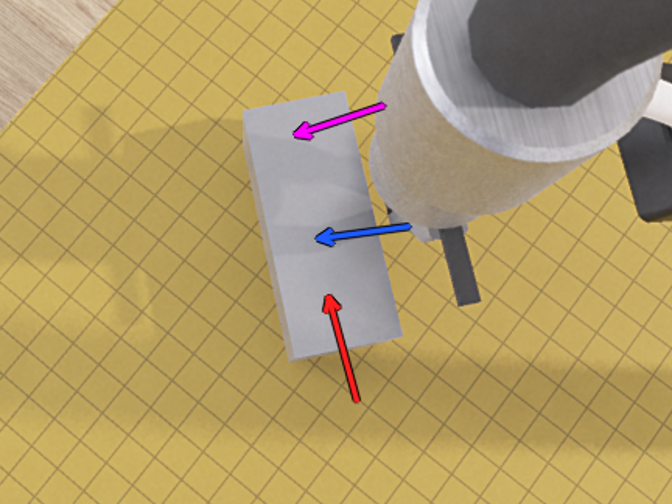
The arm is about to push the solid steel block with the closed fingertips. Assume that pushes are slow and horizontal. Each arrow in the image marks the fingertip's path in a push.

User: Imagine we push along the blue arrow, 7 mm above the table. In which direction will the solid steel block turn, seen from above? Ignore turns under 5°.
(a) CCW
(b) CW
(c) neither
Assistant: c
